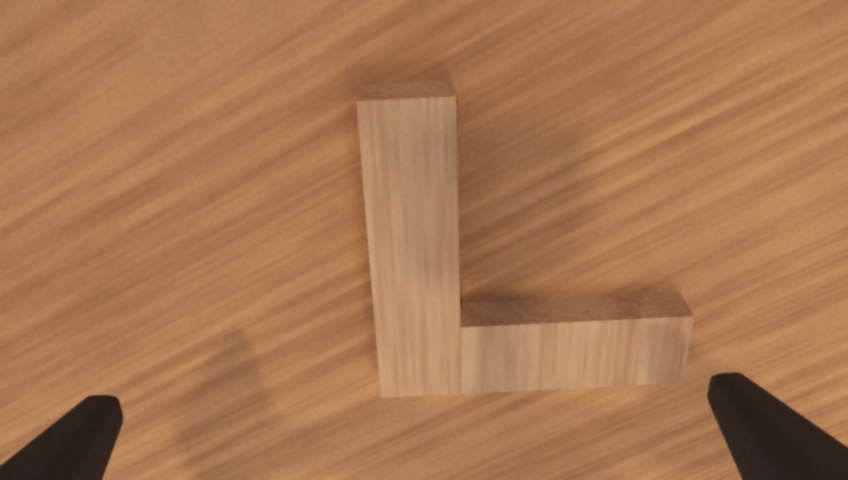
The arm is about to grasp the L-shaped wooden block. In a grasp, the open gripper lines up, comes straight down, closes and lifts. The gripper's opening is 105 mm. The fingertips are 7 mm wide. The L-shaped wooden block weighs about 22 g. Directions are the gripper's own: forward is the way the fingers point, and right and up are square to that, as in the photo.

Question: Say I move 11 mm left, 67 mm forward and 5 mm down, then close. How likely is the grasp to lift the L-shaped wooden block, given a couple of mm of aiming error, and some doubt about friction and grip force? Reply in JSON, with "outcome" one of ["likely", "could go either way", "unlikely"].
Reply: {"outcome": "likely"}

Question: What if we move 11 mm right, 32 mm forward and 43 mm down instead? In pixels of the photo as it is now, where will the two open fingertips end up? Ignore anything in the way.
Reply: (244, 456) and (682, 440)

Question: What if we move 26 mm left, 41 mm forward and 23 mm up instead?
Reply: (29, 194) and (533, 178)

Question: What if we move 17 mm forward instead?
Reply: (147, 349) and (679, 330)

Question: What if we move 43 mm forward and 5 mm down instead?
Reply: (182, 298) and (642, 283)
